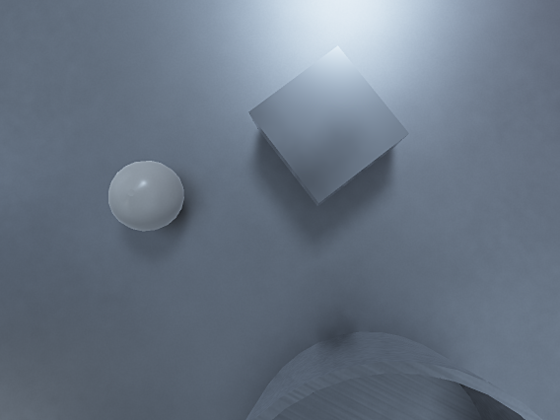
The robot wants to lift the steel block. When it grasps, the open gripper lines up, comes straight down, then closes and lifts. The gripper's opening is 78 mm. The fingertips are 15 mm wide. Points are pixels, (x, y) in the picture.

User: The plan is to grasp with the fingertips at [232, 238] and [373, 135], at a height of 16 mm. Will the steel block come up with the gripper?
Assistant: No
